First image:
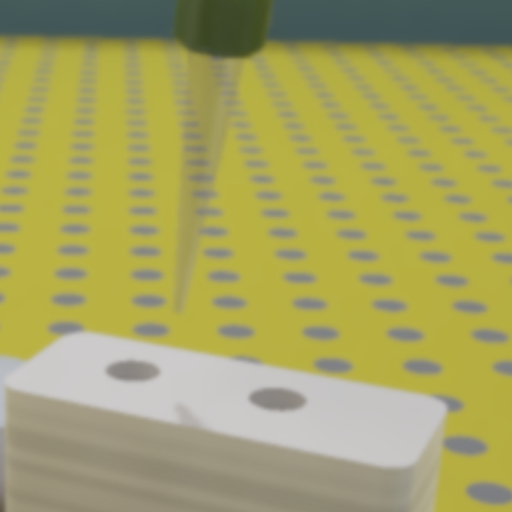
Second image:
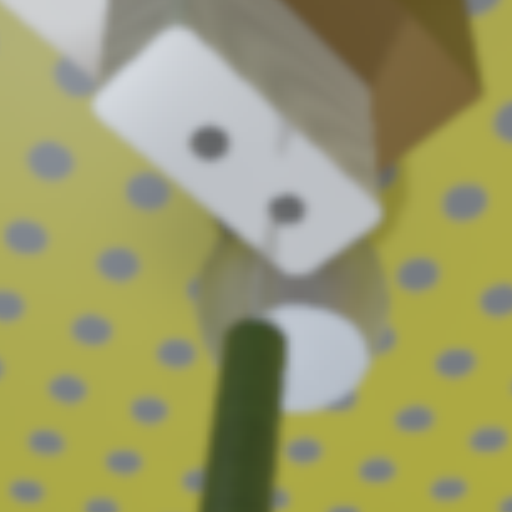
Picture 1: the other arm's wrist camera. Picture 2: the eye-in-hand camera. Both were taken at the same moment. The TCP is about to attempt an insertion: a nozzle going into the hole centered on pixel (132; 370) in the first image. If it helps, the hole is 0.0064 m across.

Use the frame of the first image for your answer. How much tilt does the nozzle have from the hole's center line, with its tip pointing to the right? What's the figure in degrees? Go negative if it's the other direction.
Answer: -6
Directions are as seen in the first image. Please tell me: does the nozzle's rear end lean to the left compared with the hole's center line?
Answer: No
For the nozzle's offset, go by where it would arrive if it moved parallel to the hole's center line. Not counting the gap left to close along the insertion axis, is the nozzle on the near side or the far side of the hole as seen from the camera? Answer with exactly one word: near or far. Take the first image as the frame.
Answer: near
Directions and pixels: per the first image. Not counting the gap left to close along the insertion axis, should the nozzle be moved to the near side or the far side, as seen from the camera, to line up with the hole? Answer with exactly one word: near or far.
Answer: far
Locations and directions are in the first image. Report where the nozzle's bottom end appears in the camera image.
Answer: [177, 311]
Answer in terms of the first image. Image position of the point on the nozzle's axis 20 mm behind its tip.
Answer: [205, 126]
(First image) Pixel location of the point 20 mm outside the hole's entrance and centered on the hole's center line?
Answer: [137, 197]
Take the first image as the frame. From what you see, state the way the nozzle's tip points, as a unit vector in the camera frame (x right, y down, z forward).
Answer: [-0.12, 0.89, 0.43]
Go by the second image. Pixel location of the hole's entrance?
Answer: [286, 210]
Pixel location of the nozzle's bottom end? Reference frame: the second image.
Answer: [271, 217]
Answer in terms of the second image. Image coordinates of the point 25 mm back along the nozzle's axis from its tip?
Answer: [258, 326]
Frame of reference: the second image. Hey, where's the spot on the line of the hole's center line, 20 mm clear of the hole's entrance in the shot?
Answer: [289, 297]
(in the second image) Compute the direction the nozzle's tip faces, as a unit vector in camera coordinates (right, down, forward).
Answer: [0.11, -0.77, 0.63]
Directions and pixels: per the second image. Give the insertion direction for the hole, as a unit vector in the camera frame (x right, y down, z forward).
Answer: [0.02, -0.81, 0.59]
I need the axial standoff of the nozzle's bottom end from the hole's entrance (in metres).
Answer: 0.0088
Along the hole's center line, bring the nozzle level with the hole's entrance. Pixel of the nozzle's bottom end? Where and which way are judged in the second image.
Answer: [270, 179]
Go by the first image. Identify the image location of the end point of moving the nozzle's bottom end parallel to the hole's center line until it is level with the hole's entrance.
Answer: [174, 387]
